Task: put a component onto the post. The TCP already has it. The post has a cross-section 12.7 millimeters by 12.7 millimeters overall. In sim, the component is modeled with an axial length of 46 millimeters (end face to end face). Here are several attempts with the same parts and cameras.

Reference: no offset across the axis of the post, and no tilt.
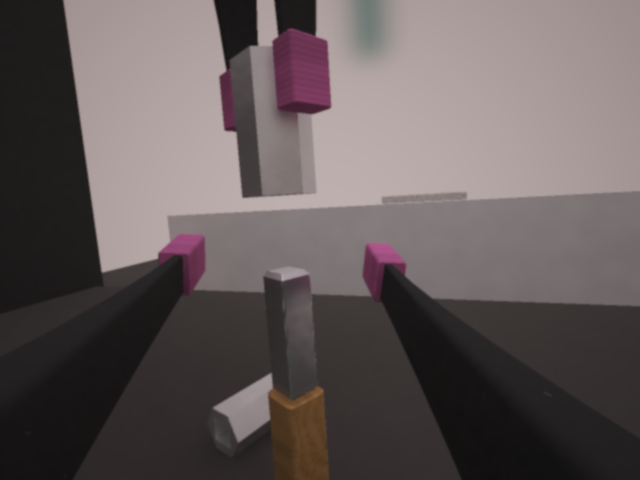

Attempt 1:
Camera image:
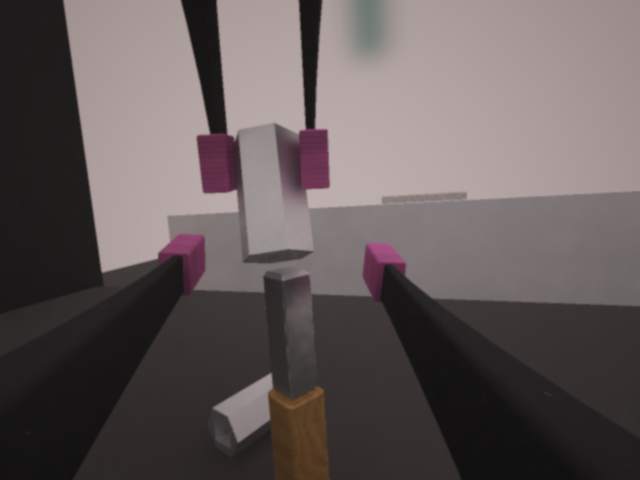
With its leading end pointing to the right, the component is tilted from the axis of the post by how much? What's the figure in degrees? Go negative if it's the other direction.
2

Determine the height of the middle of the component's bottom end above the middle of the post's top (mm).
5.1 mm

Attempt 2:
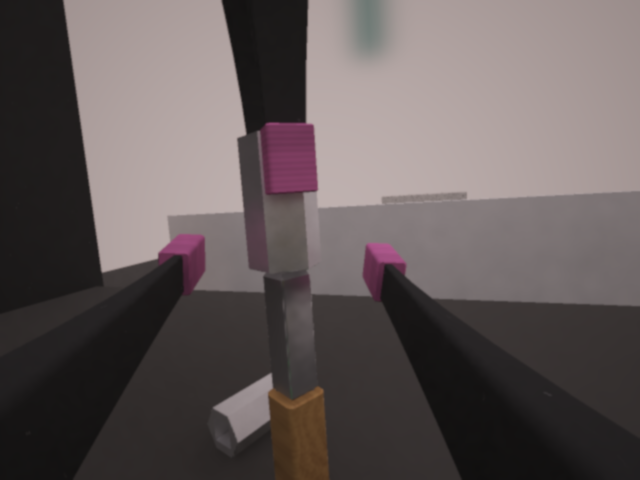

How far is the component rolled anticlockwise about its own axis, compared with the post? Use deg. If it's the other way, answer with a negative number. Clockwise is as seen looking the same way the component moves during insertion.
0

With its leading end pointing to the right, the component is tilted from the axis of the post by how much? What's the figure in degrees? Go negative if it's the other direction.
0

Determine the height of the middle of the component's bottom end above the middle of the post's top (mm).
1.7 mm

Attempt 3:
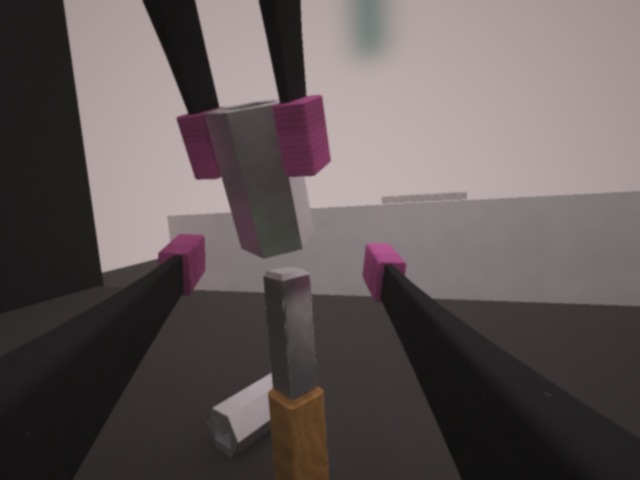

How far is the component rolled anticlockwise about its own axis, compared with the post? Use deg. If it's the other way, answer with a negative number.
1

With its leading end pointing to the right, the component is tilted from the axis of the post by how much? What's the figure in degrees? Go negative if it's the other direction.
7

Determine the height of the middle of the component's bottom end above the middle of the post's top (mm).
11.3 mm

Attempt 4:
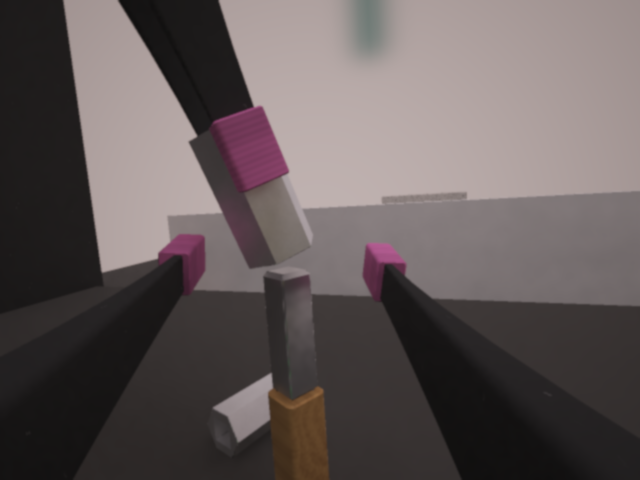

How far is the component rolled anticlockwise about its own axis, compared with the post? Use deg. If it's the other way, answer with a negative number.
15

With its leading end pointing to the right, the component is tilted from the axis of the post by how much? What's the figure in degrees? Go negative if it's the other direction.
19

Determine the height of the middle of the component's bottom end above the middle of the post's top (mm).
7.0 mm

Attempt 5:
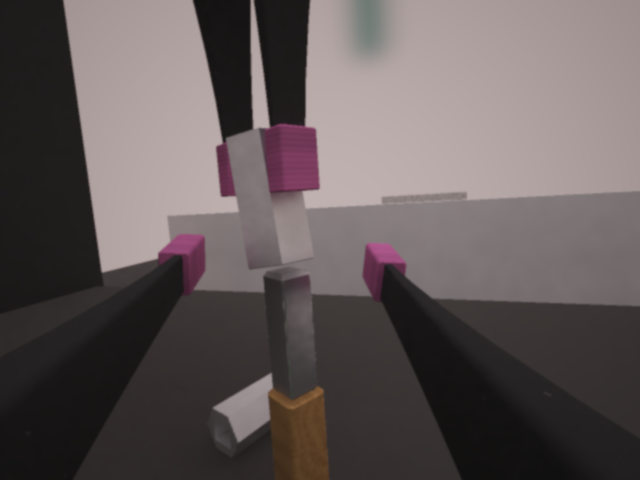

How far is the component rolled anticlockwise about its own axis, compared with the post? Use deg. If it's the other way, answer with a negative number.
27

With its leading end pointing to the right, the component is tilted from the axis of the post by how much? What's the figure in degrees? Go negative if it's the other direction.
5

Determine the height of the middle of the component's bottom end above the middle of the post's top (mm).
2.6 mm

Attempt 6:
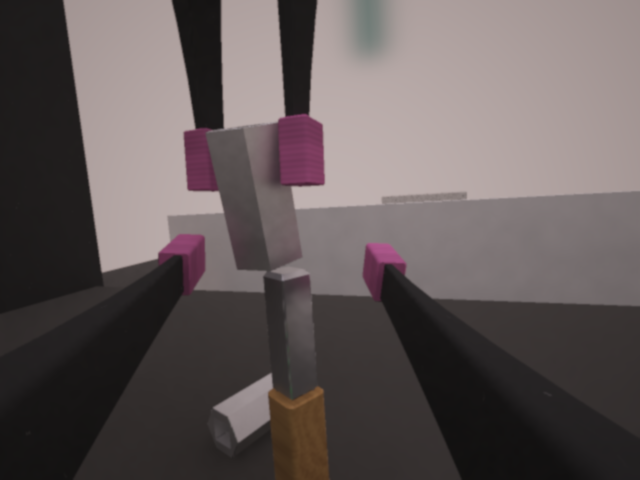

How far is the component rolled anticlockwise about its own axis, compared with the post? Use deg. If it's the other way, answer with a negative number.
28

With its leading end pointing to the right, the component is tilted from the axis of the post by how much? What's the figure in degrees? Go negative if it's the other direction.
5

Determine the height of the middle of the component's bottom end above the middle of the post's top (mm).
5.2 mm
